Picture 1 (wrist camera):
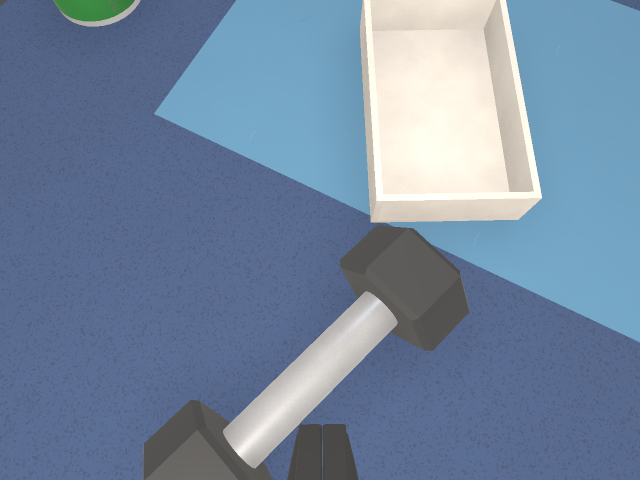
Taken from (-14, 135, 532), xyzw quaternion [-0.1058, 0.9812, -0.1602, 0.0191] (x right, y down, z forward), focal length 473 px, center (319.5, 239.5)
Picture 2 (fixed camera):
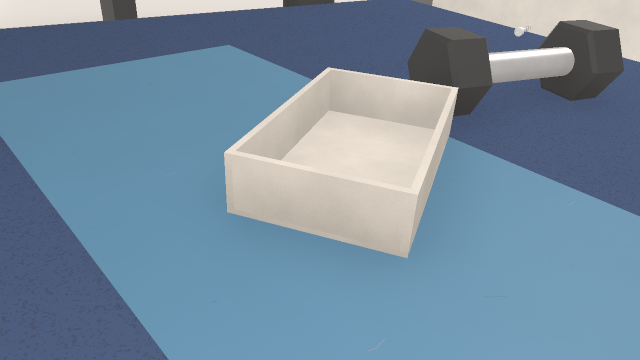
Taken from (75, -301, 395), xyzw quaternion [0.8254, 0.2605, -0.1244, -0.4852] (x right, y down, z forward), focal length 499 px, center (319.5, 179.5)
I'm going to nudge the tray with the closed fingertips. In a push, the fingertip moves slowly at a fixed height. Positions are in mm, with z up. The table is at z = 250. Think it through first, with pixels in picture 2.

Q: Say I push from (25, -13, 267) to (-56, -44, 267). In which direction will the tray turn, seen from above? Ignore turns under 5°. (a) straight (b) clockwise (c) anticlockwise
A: Center of mass: (357, 149)
Path: (506, 149) to (362, 130)
Looking along the push, its line passes 17 mm right of the center of mass.
Pushing on the right turns it counterclockwise.
Answer: c
